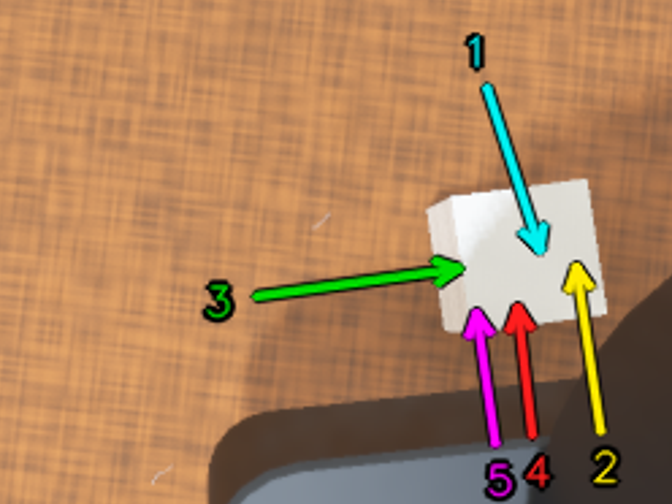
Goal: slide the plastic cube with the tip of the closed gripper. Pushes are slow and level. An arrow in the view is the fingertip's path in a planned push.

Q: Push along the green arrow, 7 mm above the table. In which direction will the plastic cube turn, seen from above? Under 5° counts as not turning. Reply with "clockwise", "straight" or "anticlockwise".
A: straight
